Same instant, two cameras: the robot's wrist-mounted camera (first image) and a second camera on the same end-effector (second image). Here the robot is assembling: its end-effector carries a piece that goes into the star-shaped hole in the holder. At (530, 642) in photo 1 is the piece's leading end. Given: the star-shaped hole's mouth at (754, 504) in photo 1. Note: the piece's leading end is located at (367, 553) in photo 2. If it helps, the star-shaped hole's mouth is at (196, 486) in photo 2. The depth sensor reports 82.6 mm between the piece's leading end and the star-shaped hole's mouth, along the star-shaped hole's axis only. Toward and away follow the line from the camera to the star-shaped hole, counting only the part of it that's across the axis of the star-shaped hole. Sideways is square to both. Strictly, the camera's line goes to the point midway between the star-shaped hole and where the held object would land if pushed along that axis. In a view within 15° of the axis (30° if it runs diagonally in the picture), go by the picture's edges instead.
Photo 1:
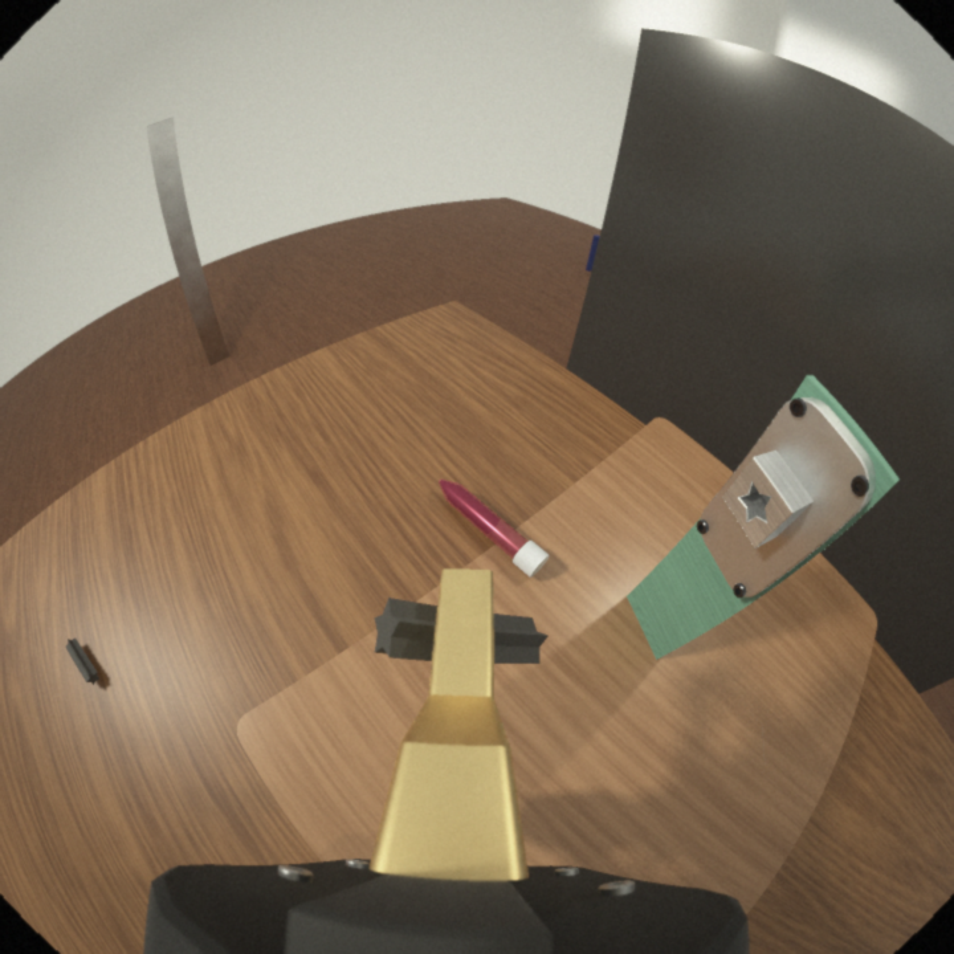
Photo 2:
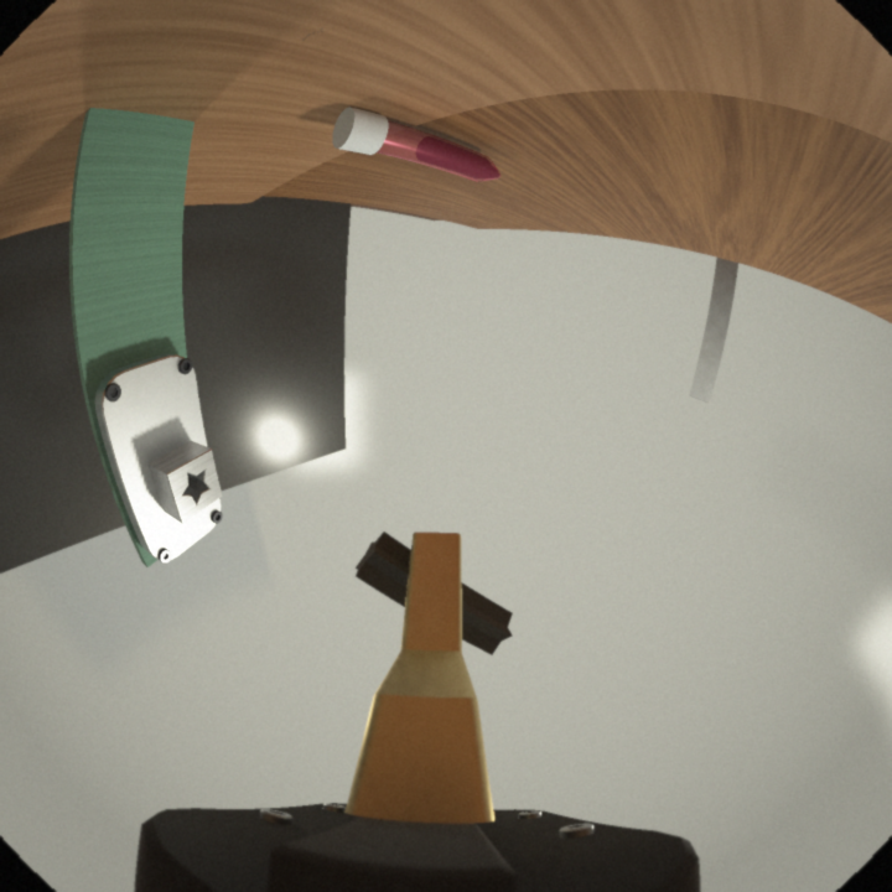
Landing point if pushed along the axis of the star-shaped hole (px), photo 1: (746, 552)
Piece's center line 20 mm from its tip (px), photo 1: (464, 638)
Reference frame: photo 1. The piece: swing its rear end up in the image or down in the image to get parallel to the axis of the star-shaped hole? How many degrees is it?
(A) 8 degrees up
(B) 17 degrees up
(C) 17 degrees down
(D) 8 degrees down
C
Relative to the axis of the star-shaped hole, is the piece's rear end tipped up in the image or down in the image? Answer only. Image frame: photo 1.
Up
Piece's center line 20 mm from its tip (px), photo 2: (439, 599)
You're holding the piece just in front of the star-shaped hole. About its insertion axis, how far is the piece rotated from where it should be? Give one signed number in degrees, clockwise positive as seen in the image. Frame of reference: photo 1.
-13°
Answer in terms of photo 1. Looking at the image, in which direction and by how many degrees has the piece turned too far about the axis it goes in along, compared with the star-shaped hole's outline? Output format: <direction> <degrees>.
counterclockwise 13
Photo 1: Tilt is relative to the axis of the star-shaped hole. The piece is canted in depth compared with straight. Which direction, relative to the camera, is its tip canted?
Away from the camera
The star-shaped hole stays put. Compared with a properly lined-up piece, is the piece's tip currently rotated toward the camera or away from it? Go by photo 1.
The tip is rotated 30° away from the camera.
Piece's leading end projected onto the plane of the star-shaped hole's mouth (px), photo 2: (166, 463)
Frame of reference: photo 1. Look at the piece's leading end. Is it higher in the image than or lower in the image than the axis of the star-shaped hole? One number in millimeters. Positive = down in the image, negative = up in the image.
14
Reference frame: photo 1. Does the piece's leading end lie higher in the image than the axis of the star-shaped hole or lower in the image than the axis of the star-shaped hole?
Lower
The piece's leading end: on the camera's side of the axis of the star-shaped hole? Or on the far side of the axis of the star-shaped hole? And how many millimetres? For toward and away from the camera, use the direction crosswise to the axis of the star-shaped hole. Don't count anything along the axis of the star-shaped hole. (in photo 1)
11 mm to the far side
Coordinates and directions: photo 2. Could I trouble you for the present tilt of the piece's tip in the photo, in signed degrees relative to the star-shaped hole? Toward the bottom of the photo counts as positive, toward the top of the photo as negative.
-14°
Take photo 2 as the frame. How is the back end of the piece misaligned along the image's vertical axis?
Tilted down
